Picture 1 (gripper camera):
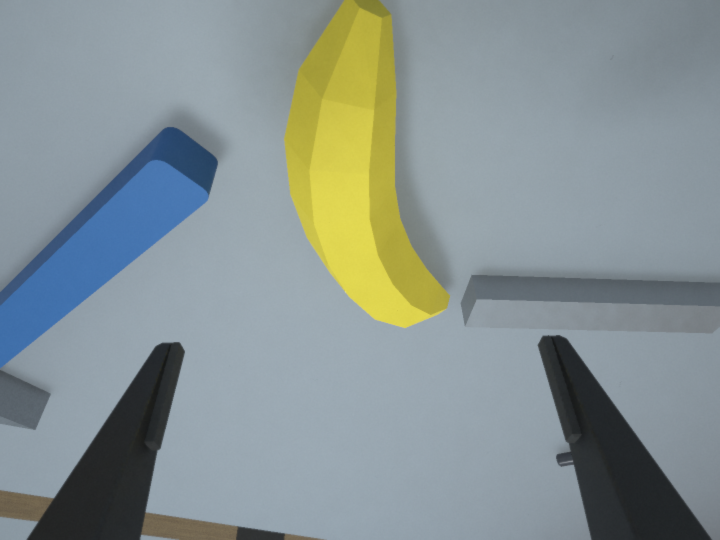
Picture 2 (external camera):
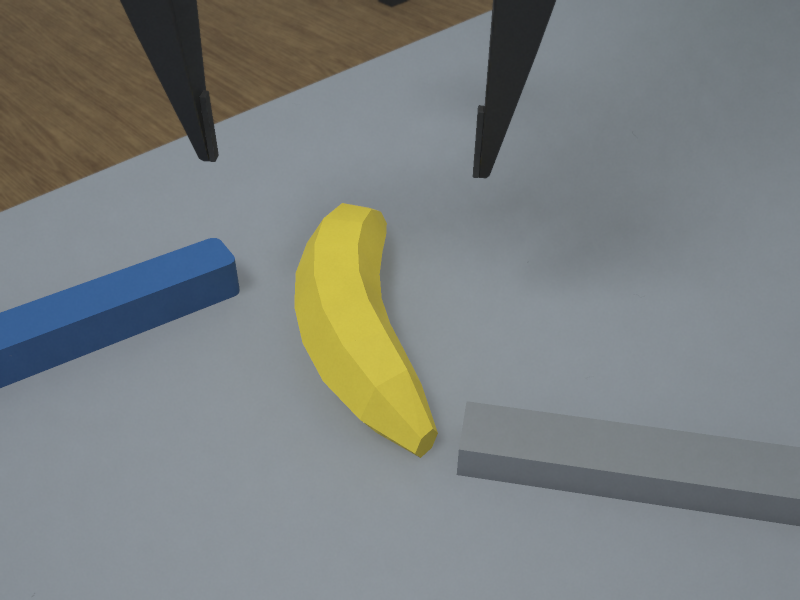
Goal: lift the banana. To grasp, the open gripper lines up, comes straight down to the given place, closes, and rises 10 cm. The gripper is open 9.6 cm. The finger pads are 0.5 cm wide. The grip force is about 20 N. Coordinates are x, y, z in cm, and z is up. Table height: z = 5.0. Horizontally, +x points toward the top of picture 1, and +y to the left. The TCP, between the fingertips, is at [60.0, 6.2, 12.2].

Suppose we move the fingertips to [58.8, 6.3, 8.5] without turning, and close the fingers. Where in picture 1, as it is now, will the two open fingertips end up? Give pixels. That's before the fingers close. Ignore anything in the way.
[216, 269] and [499, 264]

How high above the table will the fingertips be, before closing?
3.5 cm

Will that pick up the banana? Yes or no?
No

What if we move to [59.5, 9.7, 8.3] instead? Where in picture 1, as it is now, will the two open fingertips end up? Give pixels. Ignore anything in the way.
[108, 253] and [400, 248]

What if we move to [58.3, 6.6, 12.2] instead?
[184, 374] and [509, 368]

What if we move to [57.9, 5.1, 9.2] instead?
[251, 303] and [531, 297]

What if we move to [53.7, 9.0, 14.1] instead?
[141, 492] and [421, 486]
